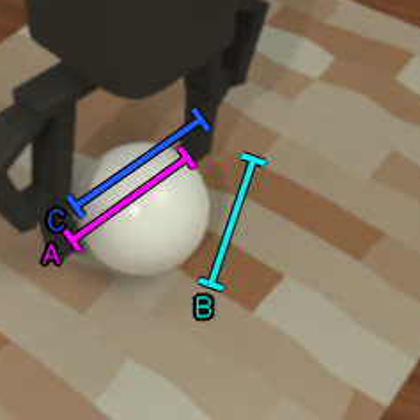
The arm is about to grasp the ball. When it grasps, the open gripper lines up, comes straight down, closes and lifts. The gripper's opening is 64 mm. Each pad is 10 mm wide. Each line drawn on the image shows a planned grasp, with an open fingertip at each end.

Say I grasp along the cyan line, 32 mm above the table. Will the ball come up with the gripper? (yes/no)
no
